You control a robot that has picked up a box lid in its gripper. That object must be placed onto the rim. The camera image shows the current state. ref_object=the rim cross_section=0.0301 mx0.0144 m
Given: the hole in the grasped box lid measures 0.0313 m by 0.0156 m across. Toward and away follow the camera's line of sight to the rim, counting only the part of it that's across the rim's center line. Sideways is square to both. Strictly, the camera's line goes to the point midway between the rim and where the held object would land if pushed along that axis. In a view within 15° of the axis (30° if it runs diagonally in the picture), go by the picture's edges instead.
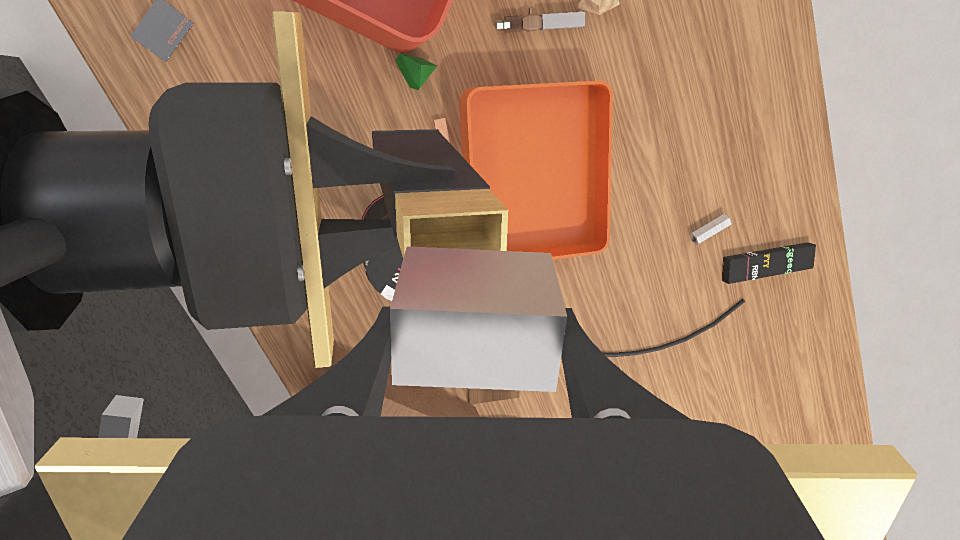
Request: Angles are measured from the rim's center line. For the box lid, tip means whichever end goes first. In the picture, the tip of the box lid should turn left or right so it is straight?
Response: left
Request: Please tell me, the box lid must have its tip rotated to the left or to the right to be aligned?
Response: To the left.
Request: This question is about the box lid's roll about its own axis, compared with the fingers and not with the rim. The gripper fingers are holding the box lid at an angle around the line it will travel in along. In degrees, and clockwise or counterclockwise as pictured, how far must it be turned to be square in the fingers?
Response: 2 degrees, counterclockwise
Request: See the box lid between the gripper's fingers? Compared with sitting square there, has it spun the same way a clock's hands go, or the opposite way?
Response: It has spun the same way as a clock's hands, by 2°.
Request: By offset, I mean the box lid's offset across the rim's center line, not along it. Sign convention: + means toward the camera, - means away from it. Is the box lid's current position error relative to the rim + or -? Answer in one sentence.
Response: The error is -.
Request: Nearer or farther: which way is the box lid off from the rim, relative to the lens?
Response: Farther
